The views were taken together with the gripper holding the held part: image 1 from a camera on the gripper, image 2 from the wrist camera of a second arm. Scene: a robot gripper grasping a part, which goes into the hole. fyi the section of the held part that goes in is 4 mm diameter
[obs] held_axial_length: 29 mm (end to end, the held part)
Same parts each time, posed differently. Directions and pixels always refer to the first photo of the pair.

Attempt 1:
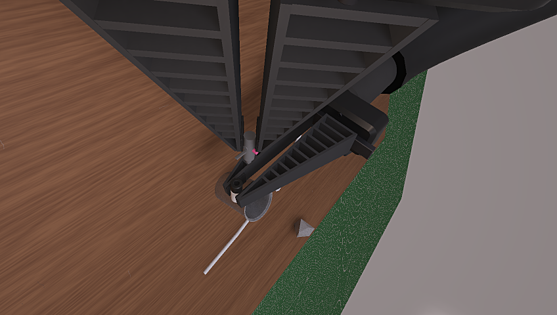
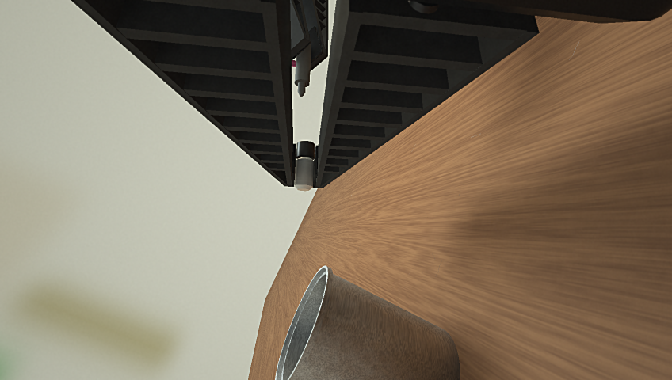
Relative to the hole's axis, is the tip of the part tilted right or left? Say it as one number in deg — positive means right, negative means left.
0

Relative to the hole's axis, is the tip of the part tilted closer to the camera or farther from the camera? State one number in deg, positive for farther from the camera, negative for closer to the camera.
0

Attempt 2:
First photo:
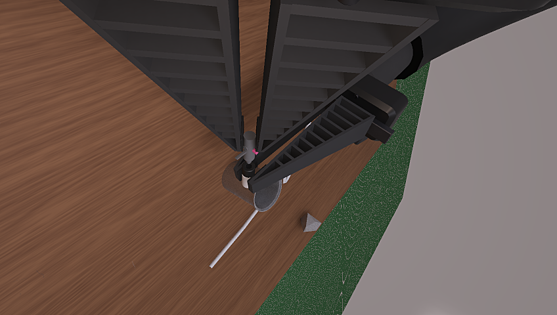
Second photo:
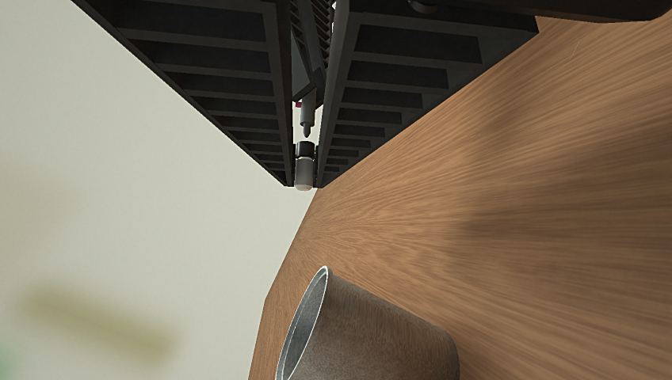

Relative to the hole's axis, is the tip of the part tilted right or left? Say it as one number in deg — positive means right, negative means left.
0

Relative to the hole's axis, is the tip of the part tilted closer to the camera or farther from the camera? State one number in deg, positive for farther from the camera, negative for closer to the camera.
0

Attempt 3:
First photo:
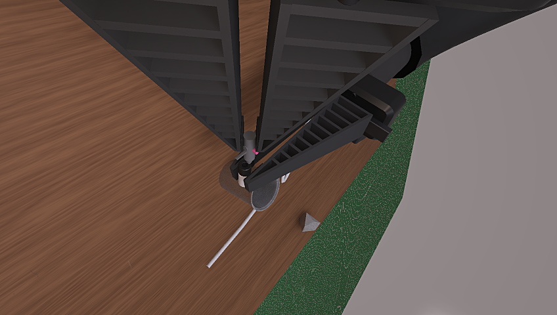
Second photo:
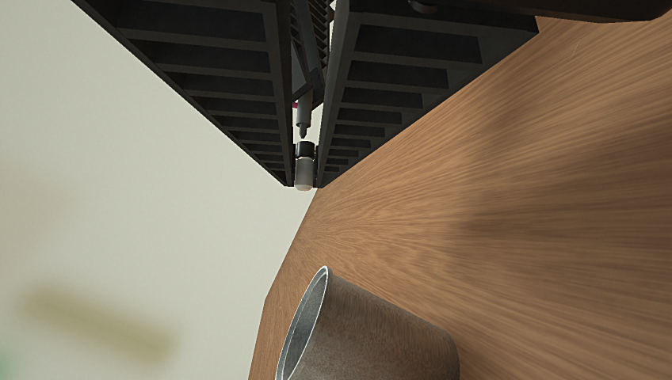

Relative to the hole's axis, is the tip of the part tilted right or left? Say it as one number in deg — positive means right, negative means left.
1

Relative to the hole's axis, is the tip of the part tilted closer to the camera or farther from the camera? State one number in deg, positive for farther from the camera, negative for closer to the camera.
0
